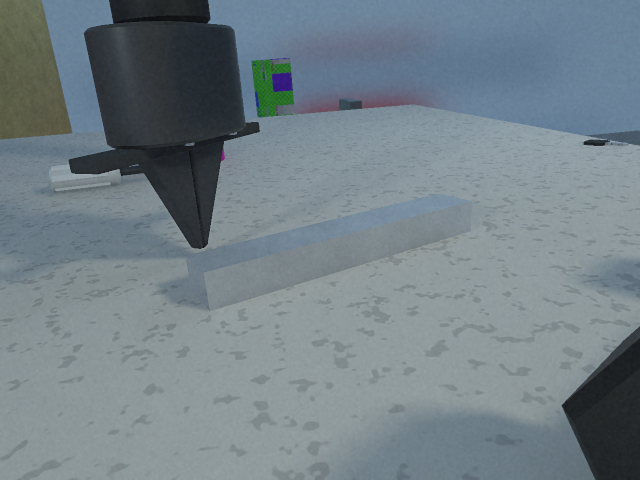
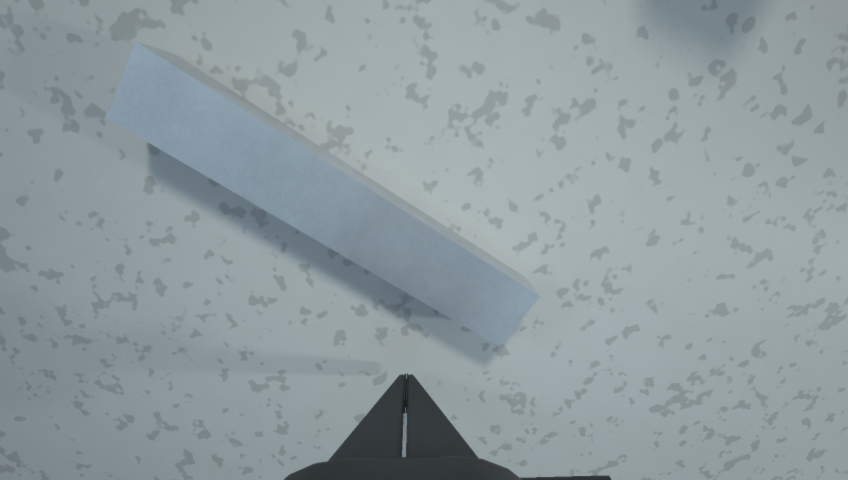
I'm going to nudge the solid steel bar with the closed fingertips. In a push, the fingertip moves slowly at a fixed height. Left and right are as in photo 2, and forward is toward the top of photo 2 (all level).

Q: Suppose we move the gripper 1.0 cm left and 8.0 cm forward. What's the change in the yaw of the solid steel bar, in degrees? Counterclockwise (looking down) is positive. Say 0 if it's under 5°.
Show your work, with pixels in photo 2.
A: The push goes from (406, 379) to (376, 198).
In photo 2, it goes mostly up.
The center of mass is at (347, 209).
The push's line passes right of the center of mass.
Pushing up, right of the center of mass, turns it counterclockwise.
Answer: 21
